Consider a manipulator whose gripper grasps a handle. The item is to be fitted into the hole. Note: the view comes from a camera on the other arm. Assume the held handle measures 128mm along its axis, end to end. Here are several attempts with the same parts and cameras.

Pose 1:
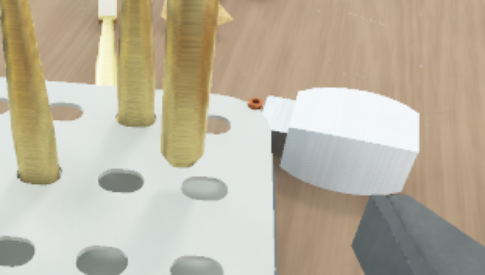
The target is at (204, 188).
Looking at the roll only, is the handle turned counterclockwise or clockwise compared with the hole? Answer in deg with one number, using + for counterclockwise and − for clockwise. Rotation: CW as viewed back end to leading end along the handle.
5
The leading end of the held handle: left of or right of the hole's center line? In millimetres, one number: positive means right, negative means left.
-8
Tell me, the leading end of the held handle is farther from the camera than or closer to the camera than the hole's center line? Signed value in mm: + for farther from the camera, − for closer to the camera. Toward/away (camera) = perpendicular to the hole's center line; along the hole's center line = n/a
0
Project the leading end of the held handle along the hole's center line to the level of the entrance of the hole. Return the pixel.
(179, 185)
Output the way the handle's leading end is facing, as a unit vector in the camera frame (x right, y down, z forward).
[-0.01, 0.72, 0.70]
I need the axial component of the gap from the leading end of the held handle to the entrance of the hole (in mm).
9 mm

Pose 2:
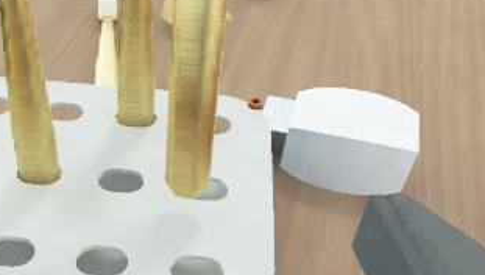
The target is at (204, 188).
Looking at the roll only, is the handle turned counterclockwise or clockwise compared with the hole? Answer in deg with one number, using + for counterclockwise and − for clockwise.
-15
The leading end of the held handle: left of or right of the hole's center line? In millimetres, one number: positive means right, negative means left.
-5
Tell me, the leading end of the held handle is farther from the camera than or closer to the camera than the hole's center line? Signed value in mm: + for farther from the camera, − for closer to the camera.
-11
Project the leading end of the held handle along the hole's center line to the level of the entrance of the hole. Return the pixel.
(184, 212)
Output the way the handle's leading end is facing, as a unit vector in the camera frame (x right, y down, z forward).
[-0.02, 0.82, 0.57]
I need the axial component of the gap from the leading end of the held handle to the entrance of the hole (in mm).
7 mm

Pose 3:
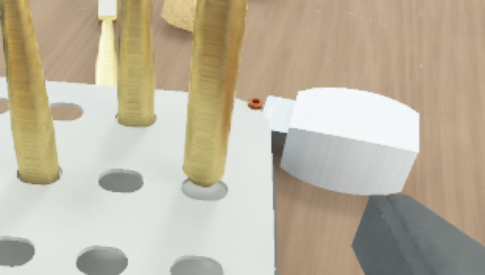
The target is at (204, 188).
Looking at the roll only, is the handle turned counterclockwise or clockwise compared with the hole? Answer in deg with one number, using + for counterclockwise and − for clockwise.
-14
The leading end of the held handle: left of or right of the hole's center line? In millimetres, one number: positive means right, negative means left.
-1
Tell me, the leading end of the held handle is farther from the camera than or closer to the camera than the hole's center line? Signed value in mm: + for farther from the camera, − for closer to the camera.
2
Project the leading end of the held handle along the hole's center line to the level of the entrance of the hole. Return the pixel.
(201, 184)
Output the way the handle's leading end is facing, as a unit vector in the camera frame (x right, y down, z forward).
[-0.01, 0.69, 0.73]
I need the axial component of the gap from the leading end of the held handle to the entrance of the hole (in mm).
2 mm

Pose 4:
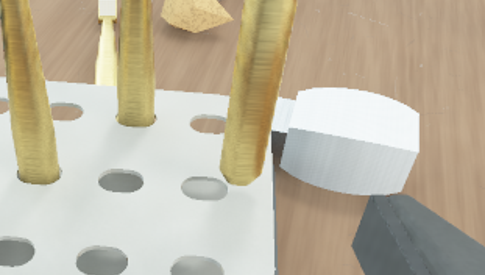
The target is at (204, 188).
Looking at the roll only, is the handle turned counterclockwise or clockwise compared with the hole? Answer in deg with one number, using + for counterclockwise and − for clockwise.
6
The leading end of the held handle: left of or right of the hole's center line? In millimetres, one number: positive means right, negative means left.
10
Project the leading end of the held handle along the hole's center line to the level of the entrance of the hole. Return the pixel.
(236, 192)
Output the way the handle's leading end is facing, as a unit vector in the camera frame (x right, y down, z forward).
[-0.04, 0.76, 0.65]
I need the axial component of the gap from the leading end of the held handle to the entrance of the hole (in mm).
5 mm

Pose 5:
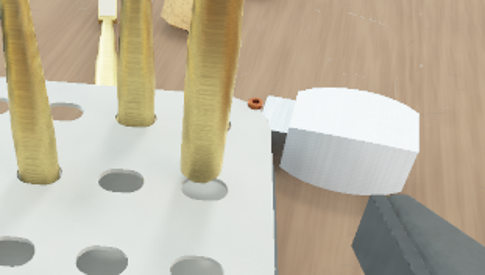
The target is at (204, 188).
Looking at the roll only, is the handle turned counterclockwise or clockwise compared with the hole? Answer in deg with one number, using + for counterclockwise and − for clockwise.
-1
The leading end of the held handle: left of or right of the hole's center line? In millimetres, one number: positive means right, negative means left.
-2
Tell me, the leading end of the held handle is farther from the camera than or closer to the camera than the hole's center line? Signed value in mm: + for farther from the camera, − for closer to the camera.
5
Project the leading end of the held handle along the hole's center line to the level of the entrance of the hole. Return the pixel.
(199, 177)
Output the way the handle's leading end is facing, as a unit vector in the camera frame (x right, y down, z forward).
[0.02, 0.54, 0.84]
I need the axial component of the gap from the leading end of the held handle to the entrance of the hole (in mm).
1 mm

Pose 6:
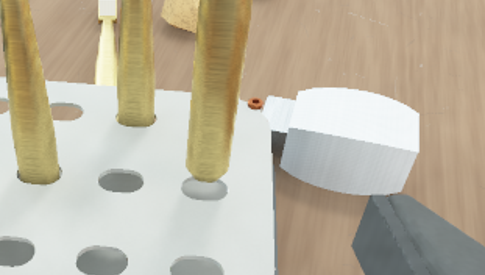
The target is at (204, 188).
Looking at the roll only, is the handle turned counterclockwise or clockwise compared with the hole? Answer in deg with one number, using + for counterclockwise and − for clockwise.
0
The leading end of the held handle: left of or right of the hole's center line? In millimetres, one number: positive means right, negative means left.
0
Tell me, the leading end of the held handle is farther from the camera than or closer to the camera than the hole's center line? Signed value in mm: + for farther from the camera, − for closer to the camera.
0
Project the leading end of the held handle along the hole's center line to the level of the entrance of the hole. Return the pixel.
(204, 188)
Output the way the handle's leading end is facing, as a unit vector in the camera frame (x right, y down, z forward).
[-0.01, 0.69, 0.73]
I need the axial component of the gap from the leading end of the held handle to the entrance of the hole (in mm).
5 mm

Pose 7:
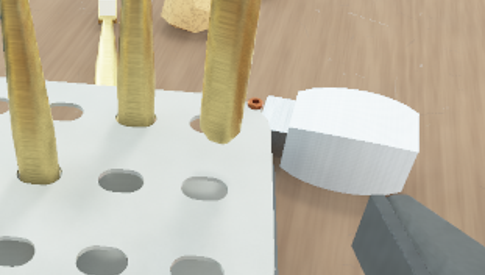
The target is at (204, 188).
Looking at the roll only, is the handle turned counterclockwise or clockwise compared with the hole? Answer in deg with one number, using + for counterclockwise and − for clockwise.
-21
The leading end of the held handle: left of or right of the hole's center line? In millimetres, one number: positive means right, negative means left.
2
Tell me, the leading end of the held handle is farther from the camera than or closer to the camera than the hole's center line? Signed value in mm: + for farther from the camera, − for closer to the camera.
11
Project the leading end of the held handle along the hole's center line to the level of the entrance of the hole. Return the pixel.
(214, 166)
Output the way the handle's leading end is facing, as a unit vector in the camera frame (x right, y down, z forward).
[-0.01, 0.69, 0.73]
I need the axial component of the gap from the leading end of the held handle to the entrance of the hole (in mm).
11 mm

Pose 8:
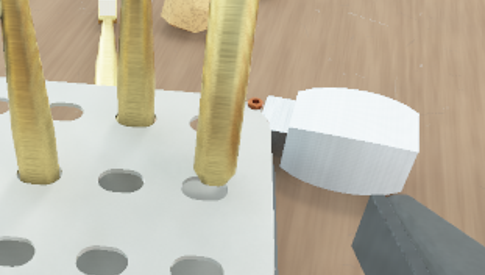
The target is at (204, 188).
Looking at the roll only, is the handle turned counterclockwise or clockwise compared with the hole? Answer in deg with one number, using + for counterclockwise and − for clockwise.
0
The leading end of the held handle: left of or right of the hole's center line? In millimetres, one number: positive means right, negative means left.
2
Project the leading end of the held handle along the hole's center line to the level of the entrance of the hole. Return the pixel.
(212, 189)
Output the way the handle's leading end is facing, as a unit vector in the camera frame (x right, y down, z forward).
[-0.04, 0.86, 0.51]
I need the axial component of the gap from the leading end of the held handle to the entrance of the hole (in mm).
3 mm
